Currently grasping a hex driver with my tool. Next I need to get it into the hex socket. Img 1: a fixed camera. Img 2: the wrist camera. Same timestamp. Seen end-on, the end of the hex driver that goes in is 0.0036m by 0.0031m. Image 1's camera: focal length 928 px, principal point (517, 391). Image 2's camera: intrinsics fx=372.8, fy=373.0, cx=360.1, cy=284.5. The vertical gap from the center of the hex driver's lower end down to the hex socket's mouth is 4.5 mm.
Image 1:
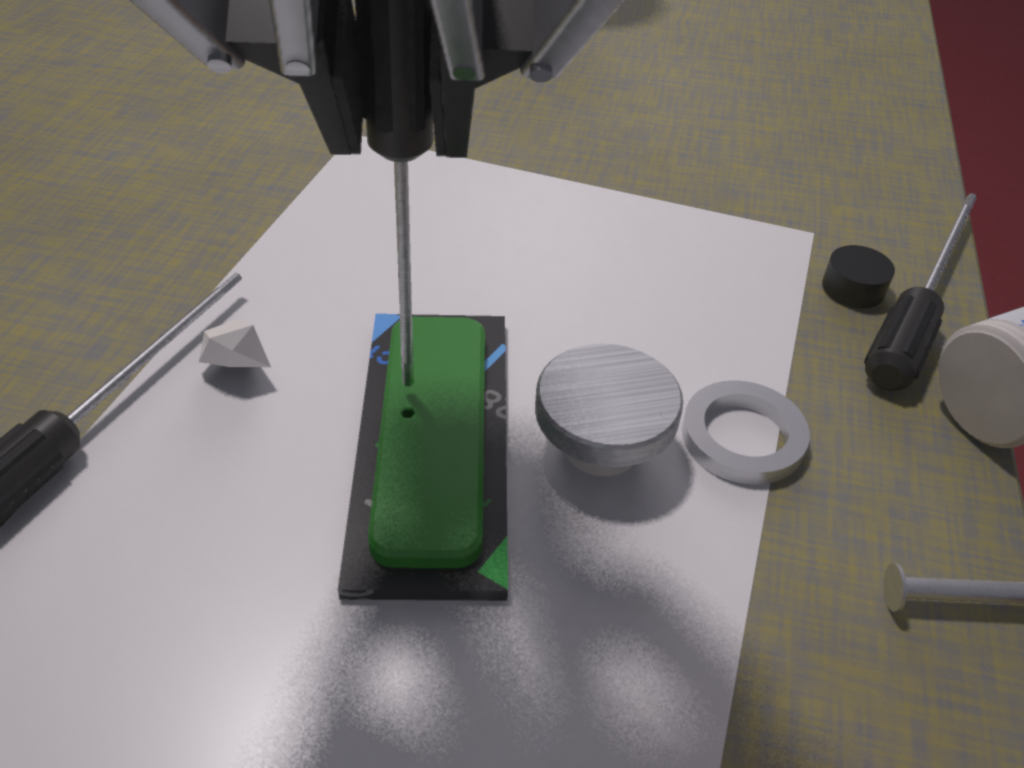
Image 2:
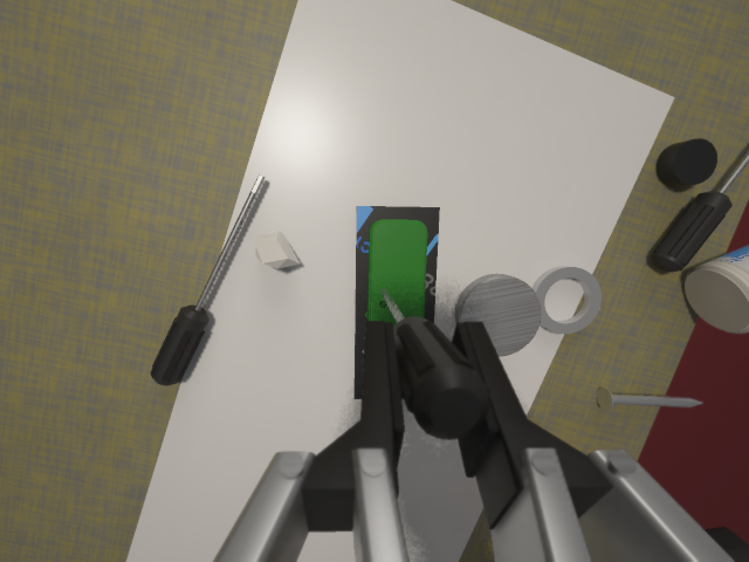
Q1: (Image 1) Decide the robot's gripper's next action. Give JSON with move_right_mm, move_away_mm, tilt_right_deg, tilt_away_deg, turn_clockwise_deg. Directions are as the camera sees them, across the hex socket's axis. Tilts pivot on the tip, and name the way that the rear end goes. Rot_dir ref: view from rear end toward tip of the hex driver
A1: {"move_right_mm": -0.7, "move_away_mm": -8.2, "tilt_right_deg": -1, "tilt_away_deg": 0, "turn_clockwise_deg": 0}
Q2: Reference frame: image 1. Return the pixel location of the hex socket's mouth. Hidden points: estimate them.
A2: (407, 412)
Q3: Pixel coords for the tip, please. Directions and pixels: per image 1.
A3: (408, 383)
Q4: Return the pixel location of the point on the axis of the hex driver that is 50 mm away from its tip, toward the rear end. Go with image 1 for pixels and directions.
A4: (403, 253)
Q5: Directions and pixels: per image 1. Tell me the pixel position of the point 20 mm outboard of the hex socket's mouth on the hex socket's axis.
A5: (404, 366)
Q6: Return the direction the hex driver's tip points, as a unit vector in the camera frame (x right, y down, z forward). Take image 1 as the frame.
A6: [-0.06, 0.70, 0.71]
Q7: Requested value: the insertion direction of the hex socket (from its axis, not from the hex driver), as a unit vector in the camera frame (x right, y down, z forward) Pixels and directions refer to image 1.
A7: [-0.04, 0.70, 0.71]
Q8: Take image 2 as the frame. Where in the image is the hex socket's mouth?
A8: (383, 304)
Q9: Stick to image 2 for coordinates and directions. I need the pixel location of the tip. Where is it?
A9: (383, 291)
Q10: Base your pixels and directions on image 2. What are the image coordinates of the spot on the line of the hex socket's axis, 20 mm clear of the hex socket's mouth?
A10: (386, 313)
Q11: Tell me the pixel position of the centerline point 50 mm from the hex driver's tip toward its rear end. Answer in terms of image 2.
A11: (397, 314)
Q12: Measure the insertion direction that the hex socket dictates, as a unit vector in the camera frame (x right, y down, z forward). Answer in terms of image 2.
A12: [-0.03, -0.17, 0.99]
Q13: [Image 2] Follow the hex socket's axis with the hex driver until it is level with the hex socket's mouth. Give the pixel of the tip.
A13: (382, 290)
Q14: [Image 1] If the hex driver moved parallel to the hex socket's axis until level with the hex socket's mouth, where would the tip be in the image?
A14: (408, 393)
